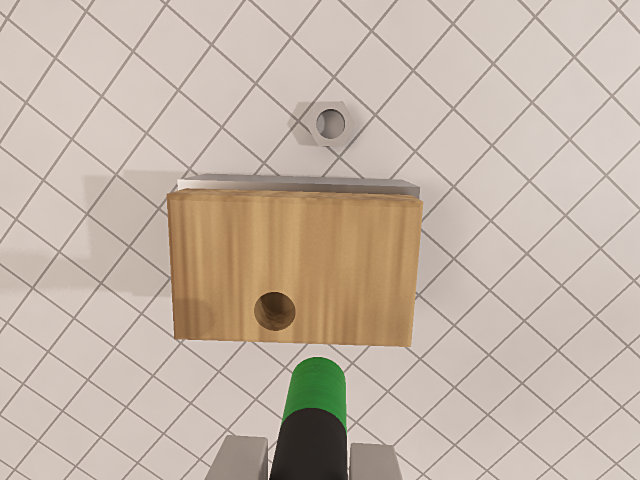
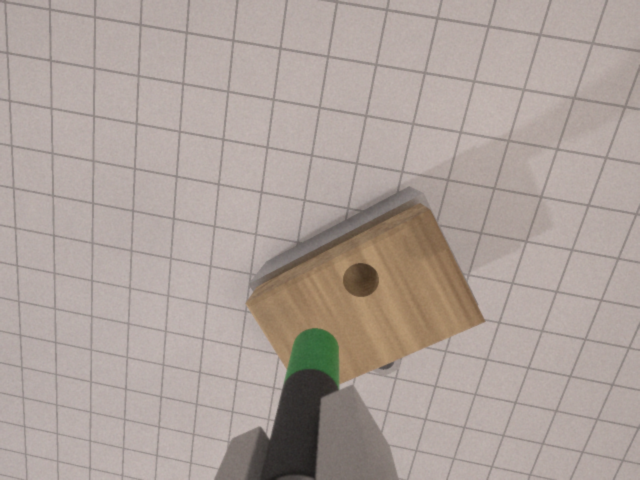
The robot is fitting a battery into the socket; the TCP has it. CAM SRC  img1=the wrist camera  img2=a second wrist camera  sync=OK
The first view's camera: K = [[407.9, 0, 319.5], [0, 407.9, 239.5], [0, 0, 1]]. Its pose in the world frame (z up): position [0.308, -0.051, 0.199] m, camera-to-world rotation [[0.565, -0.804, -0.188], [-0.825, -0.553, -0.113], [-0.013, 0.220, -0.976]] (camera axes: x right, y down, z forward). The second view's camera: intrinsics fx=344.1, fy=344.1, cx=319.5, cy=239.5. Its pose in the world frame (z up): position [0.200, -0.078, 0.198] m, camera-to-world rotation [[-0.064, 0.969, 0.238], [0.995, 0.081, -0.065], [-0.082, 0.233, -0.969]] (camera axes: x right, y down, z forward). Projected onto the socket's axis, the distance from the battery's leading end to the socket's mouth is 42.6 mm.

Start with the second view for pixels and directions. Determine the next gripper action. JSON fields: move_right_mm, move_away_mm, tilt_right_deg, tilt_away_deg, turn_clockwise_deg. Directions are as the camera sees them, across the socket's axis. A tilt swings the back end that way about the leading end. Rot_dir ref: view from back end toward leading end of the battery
{"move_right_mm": 14.7, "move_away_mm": -7.6, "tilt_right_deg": -2, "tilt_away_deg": 1, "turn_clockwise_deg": 0}
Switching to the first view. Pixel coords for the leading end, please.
[318, 381]
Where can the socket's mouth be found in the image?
[274, 311]
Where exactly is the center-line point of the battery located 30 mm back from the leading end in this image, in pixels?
[309, 468]
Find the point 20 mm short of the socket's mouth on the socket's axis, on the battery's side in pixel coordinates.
[267, 336]
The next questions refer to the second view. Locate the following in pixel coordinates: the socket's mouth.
[360, 280]
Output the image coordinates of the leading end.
[315, 348]
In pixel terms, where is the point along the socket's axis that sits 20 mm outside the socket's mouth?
[362, 299]
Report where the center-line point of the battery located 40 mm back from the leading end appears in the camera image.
[303, 457]
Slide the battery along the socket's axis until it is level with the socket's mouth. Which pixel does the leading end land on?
[325, 295]
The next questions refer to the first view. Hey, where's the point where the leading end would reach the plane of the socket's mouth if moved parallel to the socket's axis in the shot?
[320, 315]
